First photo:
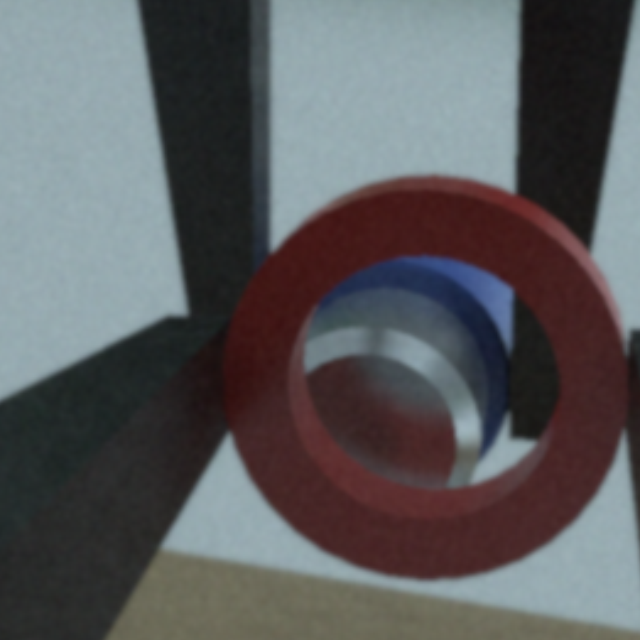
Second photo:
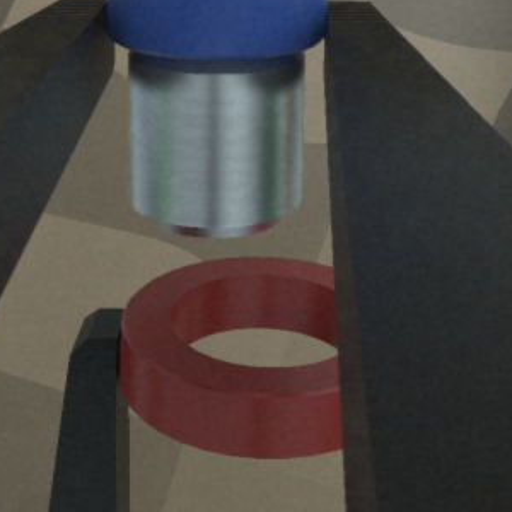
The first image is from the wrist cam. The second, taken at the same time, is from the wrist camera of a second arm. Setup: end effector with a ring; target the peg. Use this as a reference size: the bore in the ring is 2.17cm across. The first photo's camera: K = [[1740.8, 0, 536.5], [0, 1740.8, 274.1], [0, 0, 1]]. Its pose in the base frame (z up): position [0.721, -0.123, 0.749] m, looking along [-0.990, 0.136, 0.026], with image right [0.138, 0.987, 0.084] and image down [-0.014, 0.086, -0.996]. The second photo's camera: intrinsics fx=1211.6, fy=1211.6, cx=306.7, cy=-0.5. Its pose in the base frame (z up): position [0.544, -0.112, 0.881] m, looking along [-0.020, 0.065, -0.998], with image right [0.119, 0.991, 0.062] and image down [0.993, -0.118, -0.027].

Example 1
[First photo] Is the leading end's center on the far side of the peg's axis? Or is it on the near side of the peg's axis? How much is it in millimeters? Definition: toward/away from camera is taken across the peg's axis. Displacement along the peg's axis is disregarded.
near side, 11.0 mm

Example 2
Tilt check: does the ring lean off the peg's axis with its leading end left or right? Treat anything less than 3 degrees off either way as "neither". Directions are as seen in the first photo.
neither

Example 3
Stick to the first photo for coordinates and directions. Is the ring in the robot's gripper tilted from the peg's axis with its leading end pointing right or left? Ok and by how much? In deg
right, 1 degree

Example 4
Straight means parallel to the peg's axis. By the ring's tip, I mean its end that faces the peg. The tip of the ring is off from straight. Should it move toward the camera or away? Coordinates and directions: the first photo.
away

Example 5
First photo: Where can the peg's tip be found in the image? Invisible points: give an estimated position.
(365, 443)

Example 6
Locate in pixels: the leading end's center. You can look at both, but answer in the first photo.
(433, 365)

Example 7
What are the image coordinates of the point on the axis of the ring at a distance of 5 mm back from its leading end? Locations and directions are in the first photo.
(427, 382)

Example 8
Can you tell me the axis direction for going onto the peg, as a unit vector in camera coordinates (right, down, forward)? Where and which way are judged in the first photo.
[0.01, -0.19, 0.98]

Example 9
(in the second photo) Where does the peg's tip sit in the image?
(215, 211)

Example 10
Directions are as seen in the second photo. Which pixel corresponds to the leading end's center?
(266, 317)

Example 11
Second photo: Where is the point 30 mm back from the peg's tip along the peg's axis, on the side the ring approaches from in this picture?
(213, 442)

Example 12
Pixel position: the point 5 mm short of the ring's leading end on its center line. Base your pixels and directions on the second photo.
(264, 357)

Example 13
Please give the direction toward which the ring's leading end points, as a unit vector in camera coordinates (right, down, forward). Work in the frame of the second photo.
[0.06, -0.97, -0.22]

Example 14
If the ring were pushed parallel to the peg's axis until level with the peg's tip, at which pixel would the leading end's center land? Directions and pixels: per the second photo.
(268, 243)

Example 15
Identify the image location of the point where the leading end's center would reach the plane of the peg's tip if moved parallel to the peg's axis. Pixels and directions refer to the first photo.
(440, 341)
